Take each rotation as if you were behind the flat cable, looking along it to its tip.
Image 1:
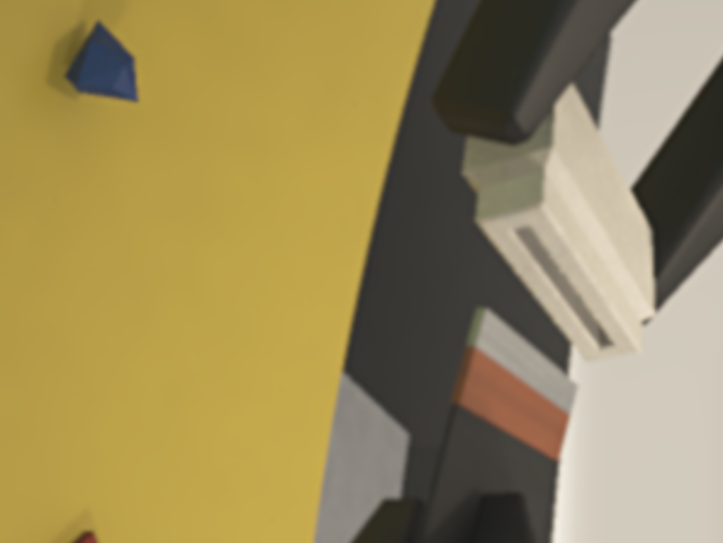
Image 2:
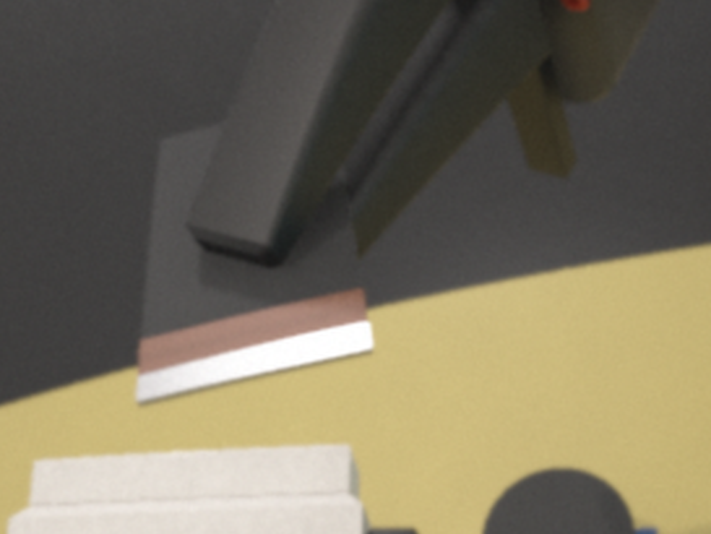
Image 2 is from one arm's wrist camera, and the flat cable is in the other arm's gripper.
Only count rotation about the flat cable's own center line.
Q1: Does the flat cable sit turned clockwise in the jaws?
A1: No

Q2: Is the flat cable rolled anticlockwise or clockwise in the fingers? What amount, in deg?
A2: Anticlockwise, 11°
